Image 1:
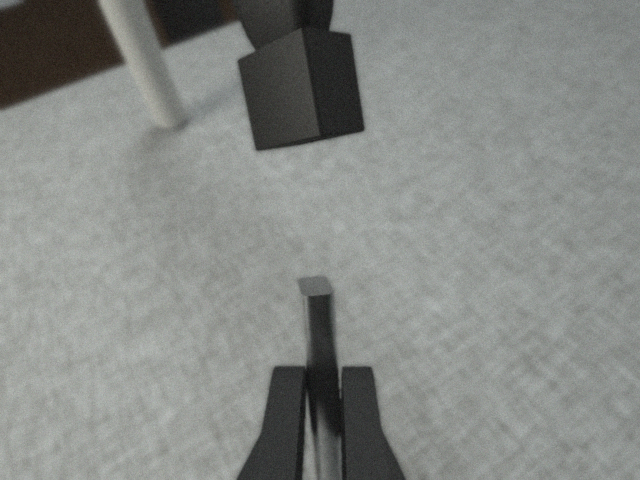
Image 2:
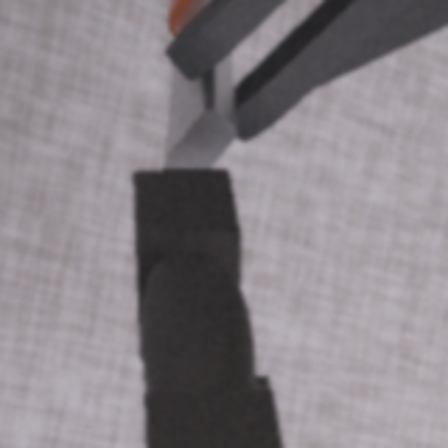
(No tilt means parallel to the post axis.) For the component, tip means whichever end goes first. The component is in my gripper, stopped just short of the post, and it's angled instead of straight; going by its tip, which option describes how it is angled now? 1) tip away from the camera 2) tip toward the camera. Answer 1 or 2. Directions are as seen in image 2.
2
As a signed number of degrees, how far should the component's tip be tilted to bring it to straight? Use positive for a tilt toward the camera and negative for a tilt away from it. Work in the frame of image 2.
-5°
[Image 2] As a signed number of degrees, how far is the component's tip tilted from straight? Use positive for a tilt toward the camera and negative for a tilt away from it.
+5°
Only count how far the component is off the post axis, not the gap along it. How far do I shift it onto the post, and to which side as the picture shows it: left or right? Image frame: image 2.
1.5 mm to the right
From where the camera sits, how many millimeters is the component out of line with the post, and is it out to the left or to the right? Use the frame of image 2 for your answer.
1.5 mm, to the left
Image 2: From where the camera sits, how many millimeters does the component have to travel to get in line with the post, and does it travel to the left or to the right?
1.5 mm, to the right
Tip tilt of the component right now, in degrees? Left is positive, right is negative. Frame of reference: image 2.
+5°
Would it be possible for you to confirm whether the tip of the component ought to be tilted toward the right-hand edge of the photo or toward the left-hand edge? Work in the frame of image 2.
It ought to be tilted toward the right-hand edge.
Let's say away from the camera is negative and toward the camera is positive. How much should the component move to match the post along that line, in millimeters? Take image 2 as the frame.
+0.9 mm
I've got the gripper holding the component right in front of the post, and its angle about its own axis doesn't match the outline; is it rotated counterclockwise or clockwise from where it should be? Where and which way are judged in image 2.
It's rotated 39° counterclockwise from where it should be.
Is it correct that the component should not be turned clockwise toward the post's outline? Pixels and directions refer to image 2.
No
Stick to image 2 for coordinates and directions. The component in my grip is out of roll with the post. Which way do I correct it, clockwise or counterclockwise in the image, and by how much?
Clockwise, by 39°.
